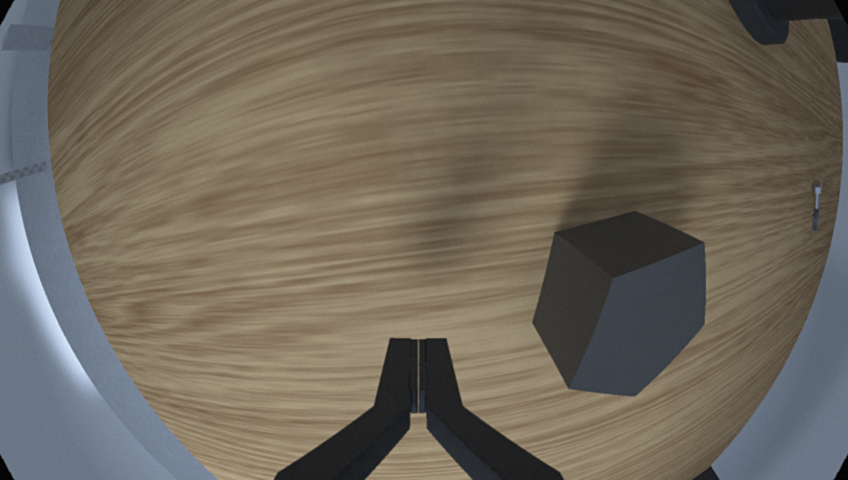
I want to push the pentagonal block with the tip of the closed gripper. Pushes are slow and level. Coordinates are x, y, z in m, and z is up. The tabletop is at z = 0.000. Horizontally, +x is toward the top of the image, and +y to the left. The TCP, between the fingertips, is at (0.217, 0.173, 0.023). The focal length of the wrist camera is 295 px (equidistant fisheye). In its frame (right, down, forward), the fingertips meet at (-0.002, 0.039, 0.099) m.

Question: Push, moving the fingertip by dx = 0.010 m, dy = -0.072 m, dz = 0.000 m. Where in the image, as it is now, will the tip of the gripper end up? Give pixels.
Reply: (605, 314)

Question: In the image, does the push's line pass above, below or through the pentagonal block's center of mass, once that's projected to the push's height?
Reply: Through it

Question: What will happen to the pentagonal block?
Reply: It slides along with almost no turn.

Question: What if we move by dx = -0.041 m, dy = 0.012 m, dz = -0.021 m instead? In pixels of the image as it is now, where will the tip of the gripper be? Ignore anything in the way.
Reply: (395, 386)

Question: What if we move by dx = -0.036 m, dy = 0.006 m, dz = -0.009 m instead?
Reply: (406, 396)

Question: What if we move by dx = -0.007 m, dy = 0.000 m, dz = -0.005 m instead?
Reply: (418, 356)

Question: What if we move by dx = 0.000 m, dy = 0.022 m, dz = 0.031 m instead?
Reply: (337, 417)
